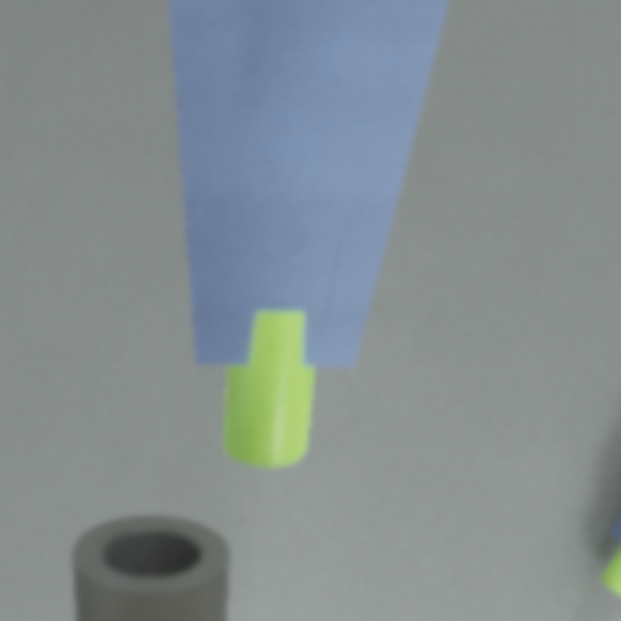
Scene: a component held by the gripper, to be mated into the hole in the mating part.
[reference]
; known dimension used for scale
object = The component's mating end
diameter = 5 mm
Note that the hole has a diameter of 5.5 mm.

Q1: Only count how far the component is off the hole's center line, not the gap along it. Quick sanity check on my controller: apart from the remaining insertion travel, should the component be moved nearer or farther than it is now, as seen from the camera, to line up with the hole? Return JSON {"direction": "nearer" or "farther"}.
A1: {"direction": "nearer"}
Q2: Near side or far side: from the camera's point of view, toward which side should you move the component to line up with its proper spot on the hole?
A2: Near side
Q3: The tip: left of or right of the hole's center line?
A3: Right
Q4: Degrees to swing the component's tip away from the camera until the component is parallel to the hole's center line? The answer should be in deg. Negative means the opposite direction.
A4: -1
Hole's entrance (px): (151, 551)
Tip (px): (264, 449)
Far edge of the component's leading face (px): (263, 431)
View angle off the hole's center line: 61 degrees
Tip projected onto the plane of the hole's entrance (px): (262, 481)
